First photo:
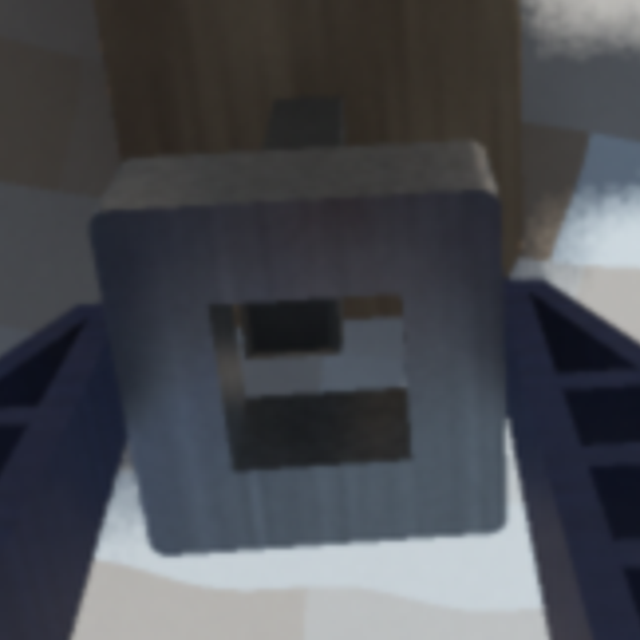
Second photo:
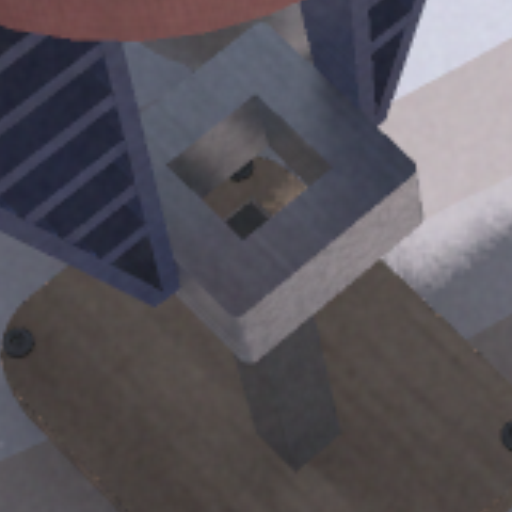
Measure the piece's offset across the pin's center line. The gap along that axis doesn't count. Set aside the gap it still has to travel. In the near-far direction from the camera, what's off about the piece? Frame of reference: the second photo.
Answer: It's too far from the camera.

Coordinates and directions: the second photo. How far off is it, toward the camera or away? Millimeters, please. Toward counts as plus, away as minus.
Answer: -1 mm

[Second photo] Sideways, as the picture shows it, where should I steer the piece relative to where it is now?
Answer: Further left
